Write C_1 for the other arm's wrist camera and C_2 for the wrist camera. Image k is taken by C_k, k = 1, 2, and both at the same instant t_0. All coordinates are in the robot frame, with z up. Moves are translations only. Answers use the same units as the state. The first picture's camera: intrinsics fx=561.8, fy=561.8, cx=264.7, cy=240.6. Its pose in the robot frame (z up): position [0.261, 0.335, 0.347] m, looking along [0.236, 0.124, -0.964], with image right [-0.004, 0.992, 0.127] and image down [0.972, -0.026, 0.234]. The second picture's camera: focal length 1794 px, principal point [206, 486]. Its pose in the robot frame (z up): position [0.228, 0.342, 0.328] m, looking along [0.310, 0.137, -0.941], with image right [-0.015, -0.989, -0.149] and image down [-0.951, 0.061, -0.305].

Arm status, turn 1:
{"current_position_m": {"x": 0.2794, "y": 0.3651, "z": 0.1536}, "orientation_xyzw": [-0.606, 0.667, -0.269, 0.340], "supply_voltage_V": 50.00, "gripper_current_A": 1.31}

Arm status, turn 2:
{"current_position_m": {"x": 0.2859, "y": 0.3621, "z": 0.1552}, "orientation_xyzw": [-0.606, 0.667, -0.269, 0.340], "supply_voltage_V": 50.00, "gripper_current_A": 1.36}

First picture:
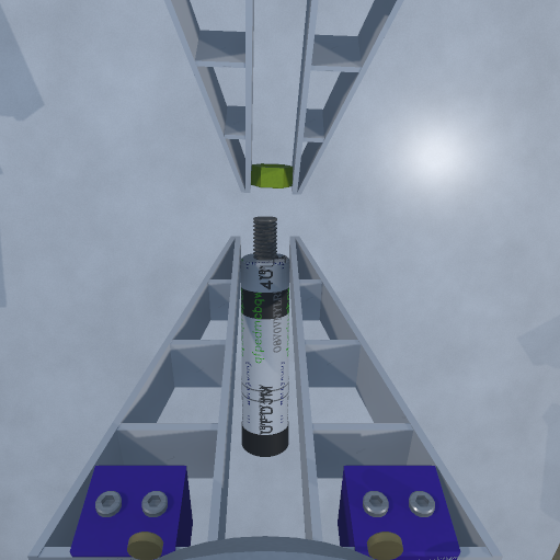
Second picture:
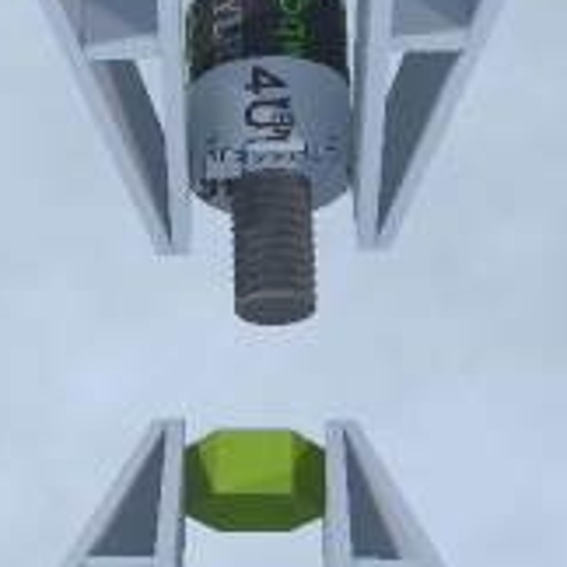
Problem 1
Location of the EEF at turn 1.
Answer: {"x": 0.2794, "y": 0.3651, "z": 0.1536}
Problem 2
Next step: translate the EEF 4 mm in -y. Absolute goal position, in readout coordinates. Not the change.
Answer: {"x": 0.2859, "y": 0.3581, "z": 0.1552}
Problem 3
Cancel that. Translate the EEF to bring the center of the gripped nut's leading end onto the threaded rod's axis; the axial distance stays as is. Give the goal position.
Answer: {"x": 0.2855, "y": 0.3580, "z": 0.1700}
